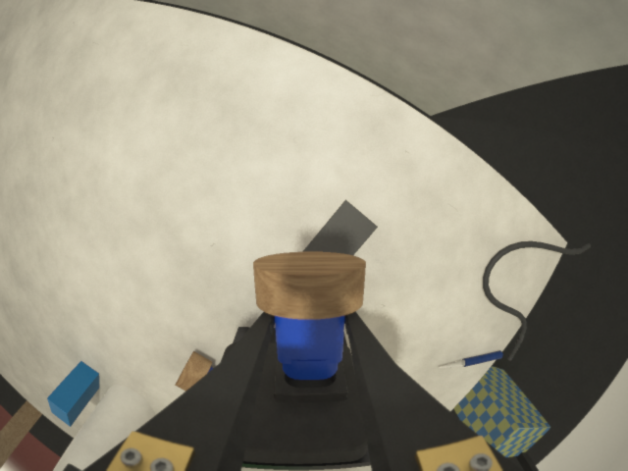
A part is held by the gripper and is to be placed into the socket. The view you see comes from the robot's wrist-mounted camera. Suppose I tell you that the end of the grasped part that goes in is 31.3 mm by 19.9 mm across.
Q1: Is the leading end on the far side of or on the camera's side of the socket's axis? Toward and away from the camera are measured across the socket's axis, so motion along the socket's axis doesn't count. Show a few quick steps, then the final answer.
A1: Leading end at [310, 368], socket at [310, 376]
Gap along the axis ≈ 11.9 mm
Pushed straight in, it lands at [310, 382]
Its miss has a component of 6.5 px towards the camera
Scale that way ≈ 1.11 px/mm
Offset = 6.5 / 1.11 = 5.9 mm
Final answer: Camera's side
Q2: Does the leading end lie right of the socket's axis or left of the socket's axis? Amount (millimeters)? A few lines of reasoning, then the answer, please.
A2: Leading end at [310, 368], socket at [310, 376]
Gap along the axis ≈ 11.9 mm
Pushed straight in, it lands at [310, 382]
Its miss has a component of 0.1 px left
Scale that way ≈ 1.66 px/mm
Offset = 0.1 / 1.66 = 0.1 mm
Final answer: Left, 0.1 mm
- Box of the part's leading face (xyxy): [284, 358, 336, 379]
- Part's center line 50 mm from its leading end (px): [309, 291]
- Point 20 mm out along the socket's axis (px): [310, 351]
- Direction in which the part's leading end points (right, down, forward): [0.00, 0.97, 0.25]
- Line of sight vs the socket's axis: 46°
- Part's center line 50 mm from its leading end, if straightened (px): [309, 291]
